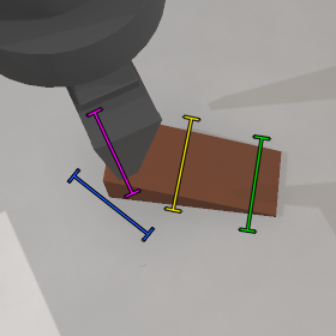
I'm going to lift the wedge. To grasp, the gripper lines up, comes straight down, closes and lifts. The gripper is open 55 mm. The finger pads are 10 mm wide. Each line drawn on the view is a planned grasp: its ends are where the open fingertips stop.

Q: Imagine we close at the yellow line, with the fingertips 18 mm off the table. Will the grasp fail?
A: No.
